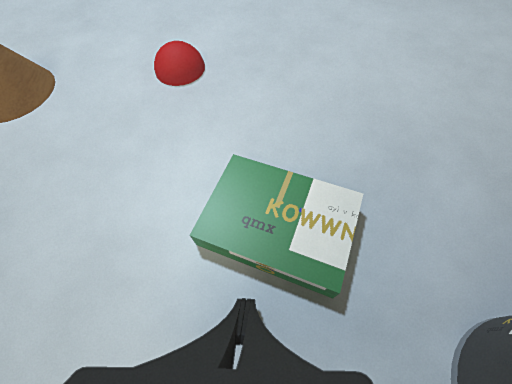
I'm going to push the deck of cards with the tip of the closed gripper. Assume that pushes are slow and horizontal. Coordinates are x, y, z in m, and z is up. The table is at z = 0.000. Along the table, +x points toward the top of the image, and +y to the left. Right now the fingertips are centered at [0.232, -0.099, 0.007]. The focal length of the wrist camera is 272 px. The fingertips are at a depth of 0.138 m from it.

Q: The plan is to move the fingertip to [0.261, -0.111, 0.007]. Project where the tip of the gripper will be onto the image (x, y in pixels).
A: [268, 245]

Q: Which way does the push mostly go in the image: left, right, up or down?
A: up

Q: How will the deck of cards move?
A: It slides along with almost no turn.
